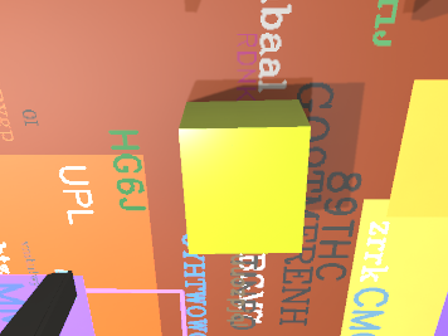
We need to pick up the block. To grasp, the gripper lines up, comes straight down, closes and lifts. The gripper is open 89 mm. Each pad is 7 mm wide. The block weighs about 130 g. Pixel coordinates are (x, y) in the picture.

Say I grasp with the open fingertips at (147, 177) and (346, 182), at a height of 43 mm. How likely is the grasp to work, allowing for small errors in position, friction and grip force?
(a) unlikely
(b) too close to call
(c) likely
a
